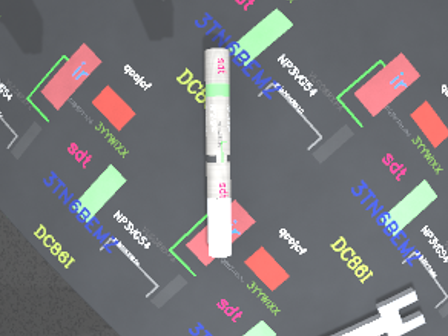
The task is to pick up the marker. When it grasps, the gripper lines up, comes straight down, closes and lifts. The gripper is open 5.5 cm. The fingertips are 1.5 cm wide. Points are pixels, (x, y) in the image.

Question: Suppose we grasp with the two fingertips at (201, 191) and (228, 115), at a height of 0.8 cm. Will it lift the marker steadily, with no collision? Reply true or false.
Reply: false
